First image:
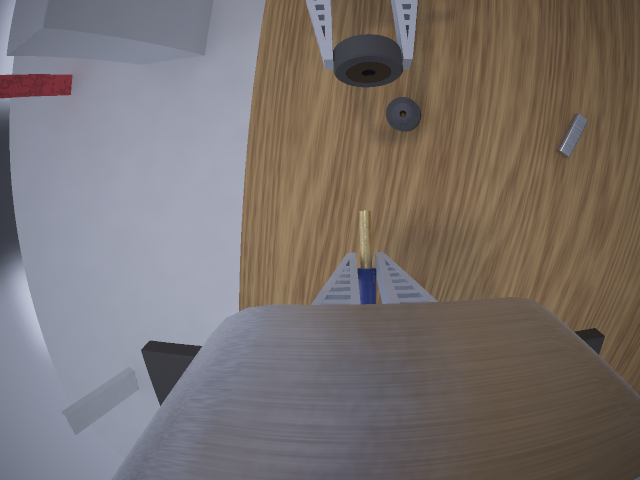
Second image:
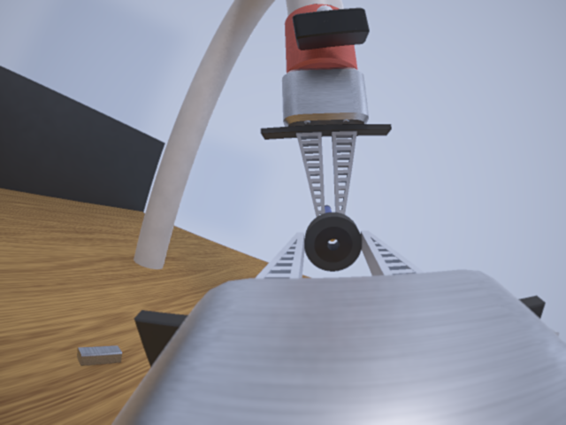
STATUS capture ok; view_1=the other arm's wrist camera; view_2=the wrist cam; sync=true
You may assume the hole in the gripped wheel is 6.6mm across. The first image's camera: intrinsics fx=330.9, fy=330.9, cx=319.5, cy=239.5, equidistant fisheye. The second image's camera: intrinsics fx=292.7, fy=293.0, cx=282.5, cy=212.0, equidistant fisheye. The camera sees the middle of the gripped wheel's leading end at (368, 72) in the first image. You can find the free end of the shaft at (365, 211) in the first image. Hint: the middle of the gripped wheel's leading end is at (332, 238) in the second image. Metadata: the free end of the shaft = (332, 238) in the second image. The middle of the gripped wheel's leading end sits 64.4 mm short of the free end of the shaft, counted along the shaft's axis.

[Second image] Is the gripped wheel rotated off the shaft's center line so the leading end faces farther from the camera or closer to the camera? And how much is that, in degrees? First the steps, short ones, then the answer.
Leading end at (332, 238)
10 mm back along its center line: (333, 244)
If it were straight, that would be at (333, 243)
The difference has a component of 0.1 px farther from the camera
At about 1.67 px/mm, that's 0.1 / 1.67 = 0.1 mm
Its back end leans asin(0.1 / 10) = 1° that way, so its leading end points closer to the camera
Answer: 1° closer

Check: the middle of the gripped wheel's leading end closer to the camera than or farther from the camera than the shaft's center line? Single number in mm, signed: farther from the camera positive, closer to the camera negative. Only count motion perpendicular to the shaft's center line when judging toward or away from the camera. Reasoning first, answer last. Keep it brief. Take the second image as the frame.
The second image: leading end at (332, 238), shaft at (332, 238)
The first image: leading end at (368, 72), shaft at (365, 211)
Let g be the gap along the axis, d the offset away from the second image's camera, and s the offset to the right in the second image
s ≈ -0.1 mm
In the second image it looks 0.0 mm out along the axis: 0.32 g + 0.95 d = 0.0
In the first image it looks 65.9 mm out along the axis: 1.0 g - 0.09 d + 0.02 s = 65.9
Solving: g = 64.0 mm, d = -21.5 mm
Answer: -21.5
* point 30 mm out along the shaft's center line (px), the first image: (363, 152)
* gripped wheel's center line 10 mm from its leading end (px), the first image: (367, 55)
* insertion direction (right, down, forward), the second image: [0.10, -0.23, 0.97]
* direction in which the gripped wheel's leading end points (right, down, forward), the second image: [0.10, -0.23, 0.97]
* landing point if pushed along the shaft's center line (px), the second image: (327, 213)
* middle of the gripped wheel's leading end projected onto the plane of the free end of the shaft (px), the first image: (375, 206)

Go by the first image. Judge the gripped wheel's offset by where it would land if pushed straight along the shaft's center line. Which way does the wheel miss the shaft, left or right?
right

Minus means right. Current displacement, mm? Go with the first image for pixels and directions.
-5.1 mm
